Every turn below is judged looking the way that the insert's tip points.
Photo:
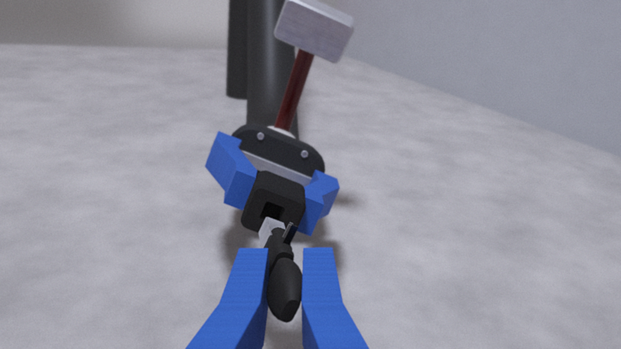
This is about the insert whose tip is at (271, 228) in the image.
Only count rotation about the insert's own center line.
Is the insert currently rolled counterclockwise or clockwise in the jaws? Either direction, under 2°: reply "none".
Clockwise

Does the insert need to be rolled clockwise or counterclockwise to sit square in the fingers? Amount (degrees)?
27° counterclockwise
